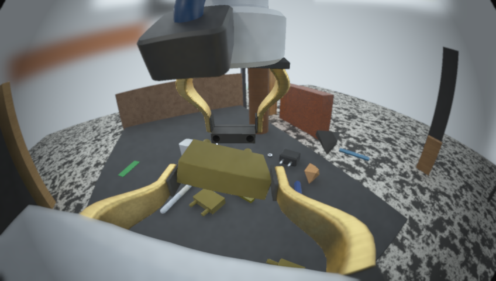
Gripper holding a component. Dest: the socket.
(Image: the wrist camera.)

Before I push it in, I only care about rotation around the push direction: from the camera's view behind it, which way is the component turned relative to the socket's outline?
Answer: Clockwise
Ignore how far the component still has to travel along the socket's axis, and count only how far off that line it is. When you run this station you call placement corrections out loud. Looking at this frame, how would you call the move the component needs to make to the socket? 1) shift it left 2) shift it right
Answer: 2
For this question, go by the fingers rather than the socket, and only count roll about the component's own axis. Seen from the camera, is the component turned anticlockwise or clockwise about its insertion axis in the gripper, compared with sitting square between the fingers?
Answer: Clockwise
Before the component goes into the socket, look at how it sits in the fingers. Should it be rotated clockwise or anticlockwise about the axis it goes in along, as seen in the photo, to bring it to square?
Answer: It should be rotated anticlockwise.
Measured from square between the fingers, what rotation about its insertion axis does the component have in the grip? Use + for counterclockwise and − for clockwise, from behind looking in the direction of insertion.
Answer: -15°
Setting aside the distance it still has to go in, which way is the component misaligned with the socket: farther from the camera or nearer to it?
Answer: Nearer
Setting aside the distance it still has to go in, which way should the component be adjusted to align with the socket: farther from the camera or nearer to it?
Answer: Farther
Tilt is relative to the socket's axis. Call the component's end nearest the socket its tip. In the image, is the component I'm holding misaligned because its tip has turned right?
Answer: No
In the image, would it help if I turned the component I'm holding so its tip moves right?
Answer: Yes
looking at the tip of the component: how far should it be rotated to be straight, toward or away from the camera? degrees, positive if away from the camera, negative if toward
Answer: -9°
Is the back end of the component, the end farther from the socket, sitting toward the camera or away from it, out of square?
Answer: Toward the camera
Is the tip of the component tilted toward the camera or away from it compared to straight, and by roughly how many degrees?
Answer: Away from the camera, 9°
